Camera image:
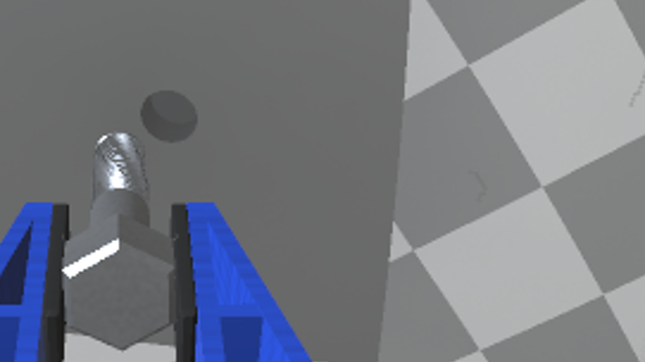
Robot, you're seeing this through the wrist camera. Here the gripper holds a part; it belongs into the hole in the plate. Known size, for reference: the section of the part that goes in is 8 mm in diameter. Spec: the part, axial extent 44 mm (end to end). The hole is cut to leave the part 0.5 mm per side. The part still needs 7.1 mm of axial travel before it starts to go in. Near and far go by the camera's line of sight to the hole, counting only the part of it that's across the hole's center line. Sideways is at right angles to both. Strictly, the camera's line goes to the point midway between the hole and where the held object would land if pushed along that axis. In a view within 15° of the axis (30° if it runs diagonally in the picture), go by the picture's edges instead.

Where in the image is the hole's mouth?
[169, 116]
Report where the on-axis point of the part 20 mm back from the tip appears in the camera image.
[119, 210]
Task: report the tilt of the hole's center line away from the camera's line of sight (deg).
29°
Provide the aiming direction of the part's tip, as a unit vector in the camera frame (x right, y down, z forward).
[0.00, -0.40, 0.92]
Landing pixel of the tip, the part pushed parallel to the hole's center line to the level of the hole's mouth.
[131, 133]
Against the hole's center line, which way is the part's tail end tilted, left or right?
right
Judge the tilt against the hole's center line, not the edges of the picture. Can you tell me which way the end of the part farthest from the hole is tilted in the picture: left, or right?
Right
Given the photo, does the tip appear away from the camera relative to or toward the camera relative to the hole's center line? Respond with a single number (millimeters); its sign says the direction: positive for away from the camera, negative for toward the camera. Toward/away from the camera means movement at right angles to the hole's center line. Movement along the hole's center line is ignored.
5.8
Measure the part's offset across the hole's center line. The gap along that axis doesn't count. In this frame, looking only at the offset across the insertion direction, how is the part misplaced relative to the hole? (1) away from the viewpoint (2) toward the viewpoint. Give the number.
1
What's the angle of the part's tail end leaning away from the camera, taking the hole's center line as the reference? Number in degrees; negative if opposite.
-13
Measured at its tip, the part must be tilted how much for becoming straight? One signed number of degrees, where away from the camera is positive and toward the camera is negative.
-13°
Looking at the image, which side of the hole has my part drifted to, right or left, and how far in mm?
Left, 3.9 mm
